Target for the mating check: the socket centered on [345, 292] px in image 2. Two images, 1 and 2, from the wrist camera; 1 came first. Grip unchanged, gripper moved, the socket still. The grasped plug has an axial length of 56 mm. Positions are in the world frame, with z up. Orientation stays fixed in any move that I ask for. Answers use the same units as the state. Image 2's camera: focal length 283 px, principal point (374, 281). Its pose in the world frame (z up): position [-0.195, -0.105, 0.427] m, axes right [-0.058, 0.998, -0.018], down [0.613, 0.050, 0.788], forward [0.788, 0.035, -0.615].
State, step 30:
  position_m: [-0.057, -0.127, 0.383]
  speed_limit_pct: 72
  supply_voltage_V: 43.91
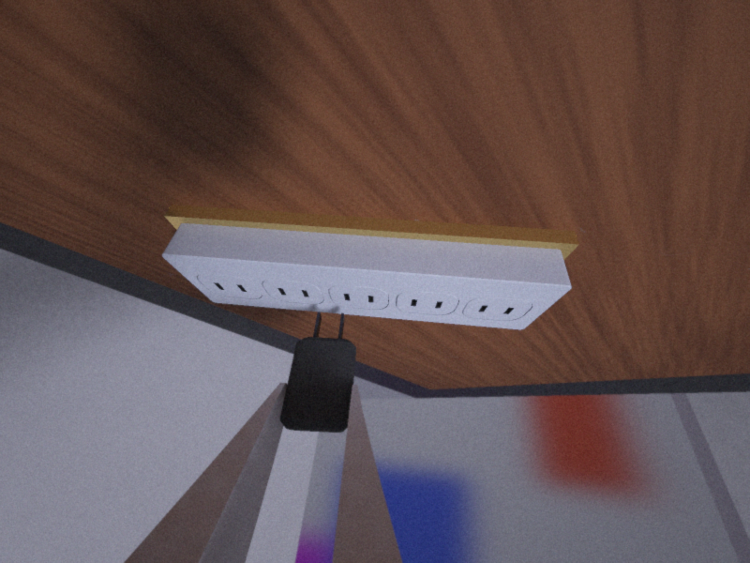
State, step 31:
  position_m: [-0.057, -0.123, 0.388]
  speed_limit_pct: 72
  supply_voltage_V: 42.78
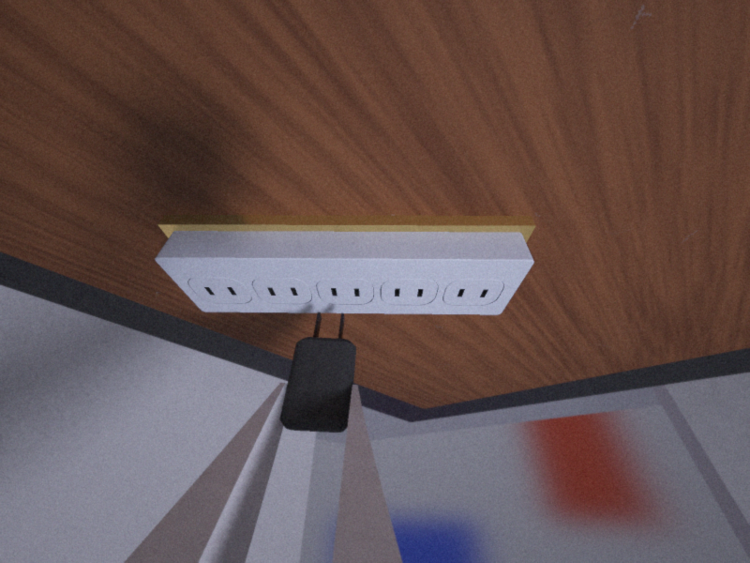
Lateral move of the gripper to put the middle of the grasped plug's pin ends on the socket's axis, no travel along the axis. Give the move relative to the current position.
[-0.005, 0.007, 0.000]
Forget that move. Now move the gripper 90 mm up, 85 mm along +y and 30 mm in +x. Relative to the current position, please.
[0.030, 0.085, 0.090]
